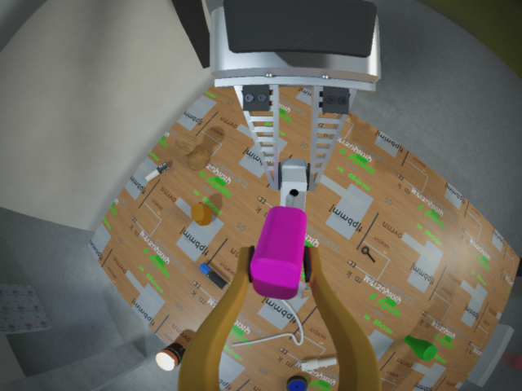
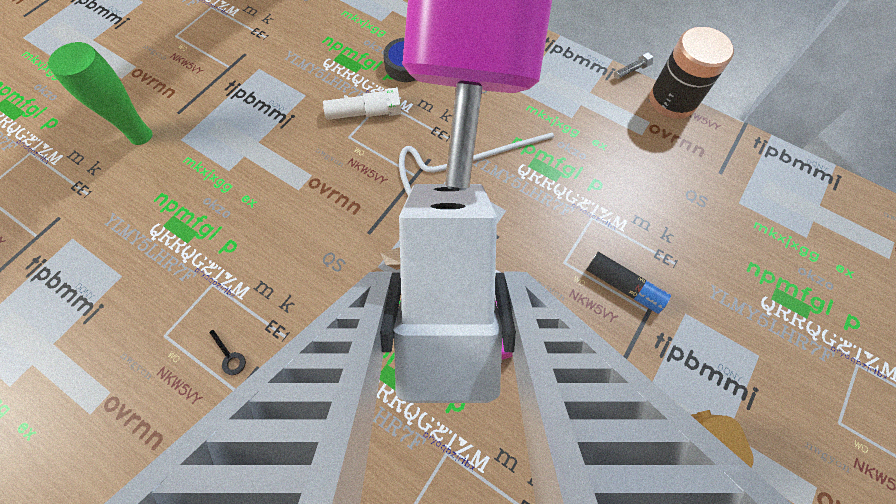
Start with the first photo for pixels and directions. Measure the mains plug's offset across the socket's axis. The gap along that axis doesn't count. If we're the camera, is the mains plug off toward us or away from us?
away from us

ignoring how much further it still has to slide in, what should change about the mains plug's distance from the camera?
make it closer

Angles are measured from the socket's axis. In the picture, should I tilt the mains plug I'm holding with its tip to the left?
Yes

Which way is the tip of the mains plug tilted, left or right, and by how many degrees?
Right, 7 degrees

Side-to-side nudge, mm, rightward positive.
1.7 mm
